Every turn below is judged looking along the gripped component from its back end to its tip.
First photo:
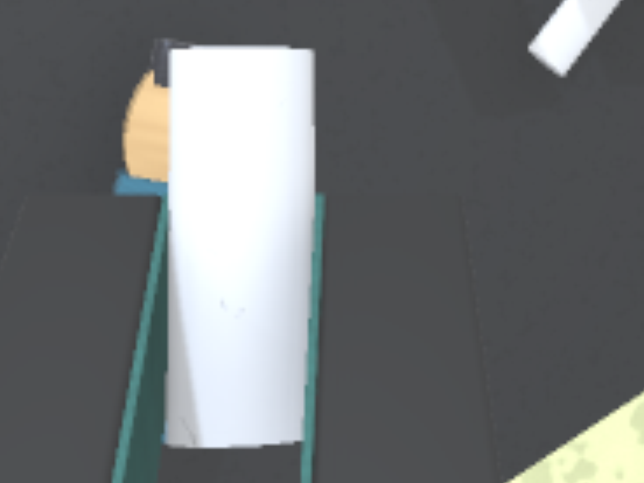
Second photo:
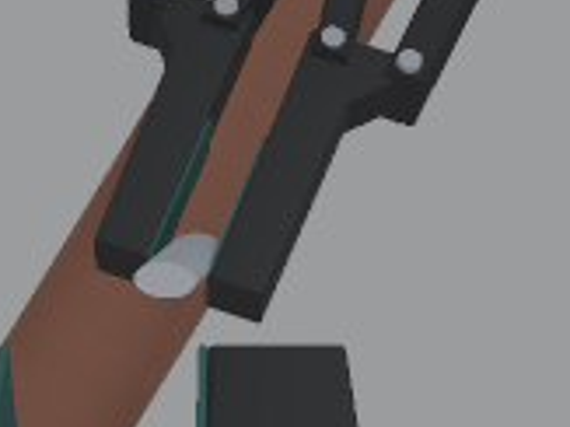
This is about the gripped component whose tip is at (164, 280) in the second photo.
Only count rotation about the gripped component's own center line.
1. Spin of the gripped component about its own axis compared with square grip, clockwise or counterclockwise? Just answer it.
Clockwise

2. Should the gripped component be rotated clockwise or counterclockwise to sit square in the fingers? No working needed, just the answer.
Counterclockwise

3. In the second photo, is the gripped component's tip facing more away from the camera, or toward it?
Toward
